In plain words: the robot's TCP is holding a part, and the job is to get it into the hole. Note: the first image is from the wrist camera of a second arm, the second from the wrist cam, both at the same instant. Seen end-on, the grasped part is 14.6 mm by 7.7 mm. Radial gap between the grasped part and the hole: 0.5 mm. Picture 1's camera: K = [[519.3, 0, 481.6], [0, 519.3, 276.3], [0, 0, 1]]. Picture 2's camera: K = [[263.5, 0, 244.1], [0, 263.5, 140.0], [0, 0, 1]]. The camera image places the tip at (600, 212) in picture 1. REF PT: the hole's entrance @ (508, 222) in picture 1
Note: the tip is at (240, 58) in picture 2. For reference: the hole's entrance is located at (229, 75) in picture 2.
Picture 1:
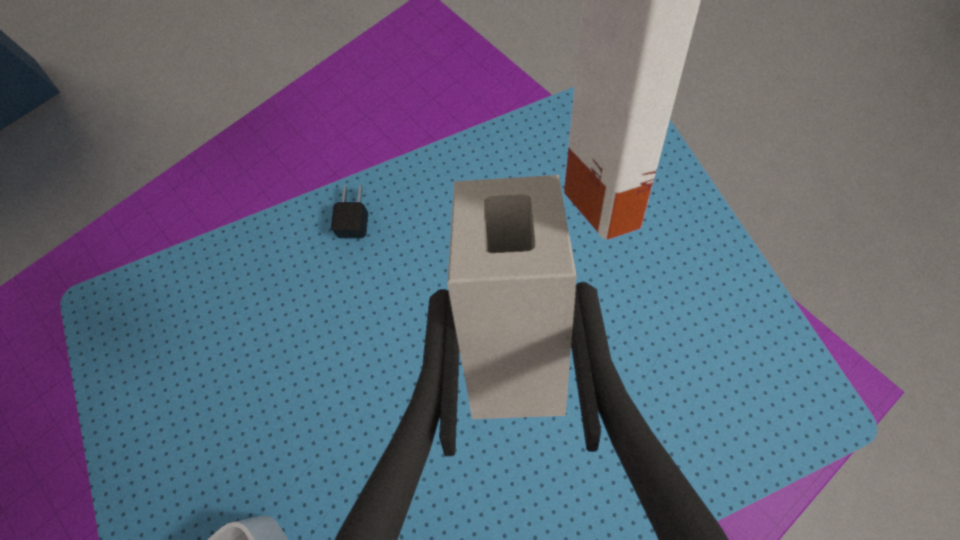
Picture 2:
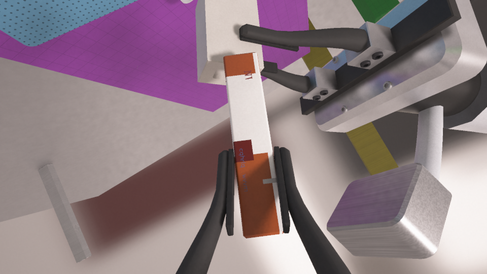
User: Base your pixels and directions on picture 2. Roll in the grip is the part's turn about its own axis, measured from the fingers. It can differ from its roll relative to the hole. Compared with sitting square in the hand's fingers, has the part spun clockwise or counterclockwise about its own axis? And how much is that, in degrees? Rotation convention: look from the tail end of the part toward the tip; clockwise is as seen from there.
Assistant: 1° clockwise

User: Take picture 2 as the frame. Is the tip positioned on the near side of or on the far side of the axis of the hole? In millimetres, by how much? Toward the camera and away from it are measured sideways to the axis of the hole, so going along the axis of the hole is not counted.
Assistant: 15.3 mm to the near side

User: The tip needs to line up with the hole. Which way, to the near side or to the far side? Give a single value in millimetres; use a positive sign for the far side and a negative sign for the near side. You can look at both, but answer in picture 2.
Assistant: +15.3

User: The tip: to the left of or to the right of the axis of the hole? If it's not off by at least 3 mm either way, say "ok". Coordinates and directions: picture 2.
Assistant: right

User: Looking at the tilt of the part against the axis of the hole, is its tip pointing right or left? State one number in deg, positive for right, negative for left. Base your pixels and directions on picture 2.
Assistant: -3

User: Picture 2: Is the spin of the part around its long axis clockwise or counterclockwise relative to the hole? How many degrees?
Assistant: 23° counterclockwise

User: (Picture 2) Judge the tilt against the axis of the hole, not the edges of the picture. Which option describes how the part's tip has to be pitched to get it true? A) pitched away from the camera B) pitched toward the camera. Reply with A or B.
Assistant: B

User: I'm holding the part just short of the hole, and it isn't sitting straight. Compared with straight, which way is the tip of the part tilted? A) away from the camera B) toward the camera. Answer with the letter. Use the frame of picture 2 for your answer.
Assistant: A
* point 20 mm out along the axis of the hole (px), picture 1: (503, 119)
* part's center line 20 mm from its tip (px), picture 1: (618, 108)
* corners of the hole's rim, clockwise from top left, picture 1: (483, 196), (530, 193), (536, 251), (483, 253)
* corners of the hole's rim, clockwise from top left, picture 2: (216, 68), (247, 73), (241, 81), (212, 78)
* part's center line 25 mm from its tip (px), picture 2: (247, 110)
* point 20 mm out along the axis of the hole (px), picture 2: (232, 113)
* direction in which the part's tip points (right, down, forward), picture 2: [-0.12, -0.95, 0.29]
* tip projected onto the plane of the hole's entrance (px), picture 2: (240, 57)
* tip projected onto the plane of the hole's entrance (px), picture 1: (600, 214)

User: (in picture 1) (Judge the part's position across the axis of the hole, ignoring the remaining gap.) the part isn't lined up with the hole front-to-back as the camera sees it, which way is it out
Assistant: back, away from the camera

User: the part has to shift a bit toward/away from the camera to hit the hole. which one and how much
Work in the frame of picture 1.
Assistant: toward, 2.5 mm
